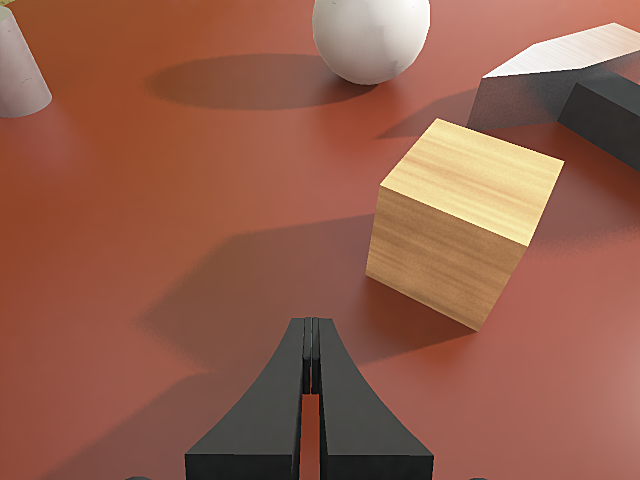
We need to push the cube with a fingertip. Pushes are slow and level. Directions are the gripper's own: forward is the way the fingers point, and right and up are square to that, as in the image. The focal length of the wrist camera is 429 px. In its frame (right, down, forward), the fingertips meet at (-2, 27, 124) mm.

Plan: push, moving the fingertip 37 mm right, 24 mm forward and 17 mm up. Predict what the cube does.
It slides along with almost no turn.
